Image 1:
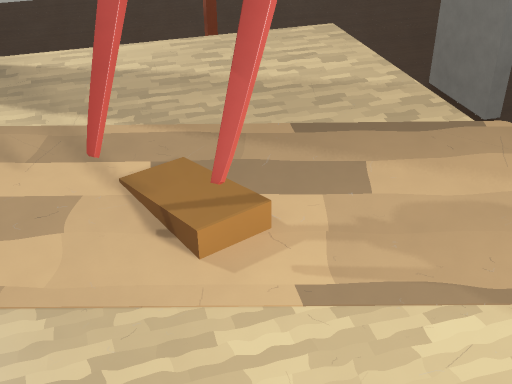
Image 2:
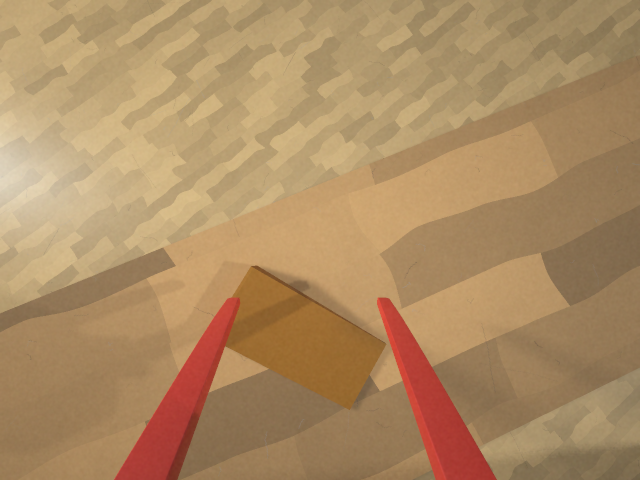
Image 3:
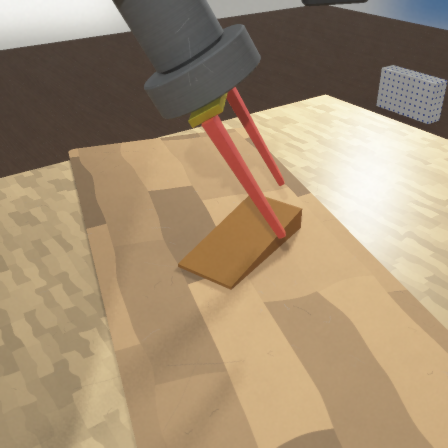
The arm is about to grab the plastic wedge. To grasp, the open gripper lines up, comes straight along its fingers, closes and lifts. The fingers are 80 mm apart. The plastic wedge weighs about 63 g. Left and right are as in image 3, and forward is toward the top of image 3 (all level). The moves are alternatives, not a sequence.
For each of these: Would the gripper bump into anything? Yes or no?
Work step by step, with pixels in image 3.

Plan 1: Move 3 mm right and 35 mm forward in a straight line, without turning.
Path of the gripper's tip: [282, 208] to [282, 187]
Height above the table: 42 mm to 42 mm
Nothing is in the way.
Answer: No

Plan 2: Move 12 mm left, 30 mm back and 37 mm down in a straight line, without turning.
Path of the gripper's tip: [282, 208] to [269, 266]
Height above the table: 42 mm to 5 mm
After 34 mm, a finger hits the plastic wedge at [271, 221].
Answer: Yes

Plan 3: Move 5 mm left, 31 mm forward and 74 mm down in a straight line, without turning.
Path of the gripper's tip: [282, 208] to [269, 260]
Height above the table: 42 mm to -32 mm
After 24 mm, a finger hits the plastic wedge at [276, 201].
Answer: Yes

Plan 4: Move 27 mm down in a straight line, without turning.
Path of the gripper's tip: [282, 208] to [280, 236]
Height above the table: 42 mm to 15 mm
After 21 mm, a finger hits the plastic wedge at [278, 205].
Answer: Yes
